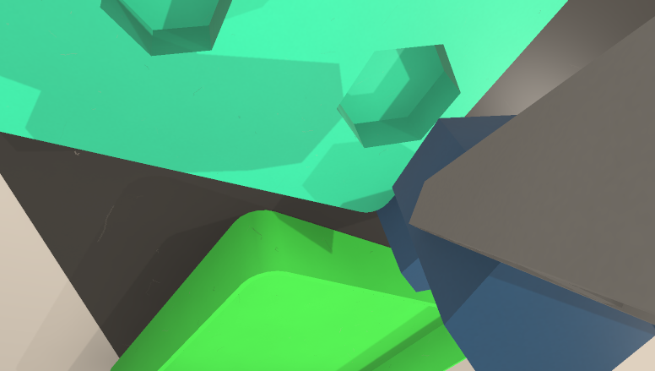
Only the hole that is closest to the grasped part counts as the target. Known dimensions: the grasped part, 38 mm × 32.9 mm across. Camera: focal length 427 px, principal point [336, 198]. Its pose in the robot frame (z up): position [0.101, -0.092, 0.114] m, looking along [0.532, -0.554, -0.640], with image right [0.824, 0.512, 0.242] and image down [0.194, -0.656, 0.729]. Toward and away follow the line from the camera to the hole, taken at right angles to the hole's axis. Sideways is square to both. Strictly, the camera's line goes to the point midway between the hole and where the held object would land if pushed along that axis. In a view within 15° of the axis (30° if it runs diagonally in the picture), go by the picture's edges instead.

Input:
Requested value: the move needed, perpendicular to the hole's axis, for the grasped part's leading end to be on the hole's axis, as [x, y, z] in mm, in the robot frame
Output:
[-2.0, -4.1, 0.0]
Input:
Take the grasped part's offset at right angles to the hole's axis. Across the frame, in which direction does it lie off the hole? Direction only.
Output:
right
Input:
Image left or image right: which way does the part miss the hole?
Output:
Image right
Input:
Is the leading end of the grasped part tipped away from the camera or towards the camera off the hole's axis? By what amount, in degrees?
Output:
away, 21 degrees
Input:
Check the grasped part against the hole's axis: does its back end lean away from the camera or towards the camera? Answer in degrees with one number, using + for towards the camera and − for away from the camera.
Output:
21
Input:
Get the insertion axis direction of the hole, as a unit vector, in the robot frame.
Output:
[0.00, 0.00, -1.00]
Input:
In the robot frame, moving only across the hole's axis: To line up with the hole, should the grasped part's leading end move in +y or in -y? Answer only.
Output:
-y
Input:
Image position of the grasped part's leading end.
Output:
[471, 183]
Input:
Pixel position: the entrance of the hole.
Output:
[400, 100]
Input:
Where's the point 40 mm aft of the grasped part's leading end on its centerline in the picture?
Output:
[558, 304]
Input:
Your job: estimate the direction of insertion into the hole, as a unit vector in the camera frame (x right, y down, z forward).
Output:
[-0.24, -0.73, 0.64]
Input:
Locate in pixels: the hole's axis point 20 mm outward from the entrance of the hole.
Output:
[425, 144]
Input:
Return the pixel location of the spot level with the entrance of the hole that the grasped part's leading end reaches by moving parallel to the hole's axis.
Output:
[413, 91]
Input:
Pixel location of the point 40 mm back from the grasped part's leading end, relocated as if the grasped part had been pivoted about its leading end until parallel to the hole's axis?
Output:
[571, 343]
